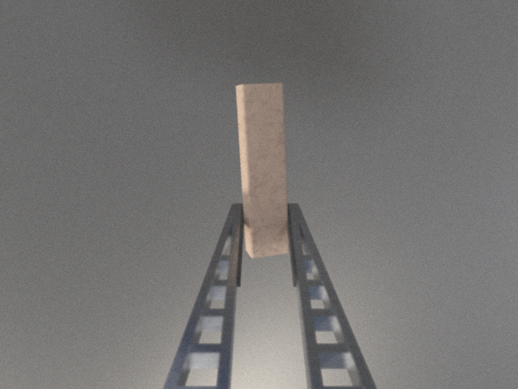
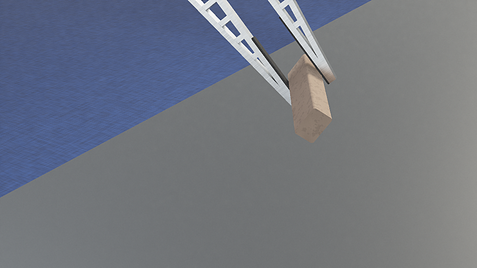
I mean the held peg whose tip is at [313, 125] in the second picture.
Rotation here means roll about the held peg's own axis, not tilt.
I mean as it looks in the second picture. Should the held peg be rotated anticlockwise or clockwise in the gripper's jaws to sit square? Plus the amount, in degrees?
16° clockwise

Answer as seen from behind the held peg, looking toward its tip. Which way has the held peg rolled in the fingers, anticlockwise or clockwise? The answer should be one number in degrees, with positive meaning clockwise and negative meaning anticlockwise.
16

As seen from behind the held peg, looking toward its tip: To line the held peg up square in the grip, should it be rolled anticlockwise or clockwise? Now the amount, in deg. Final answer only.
16° anticlockwise
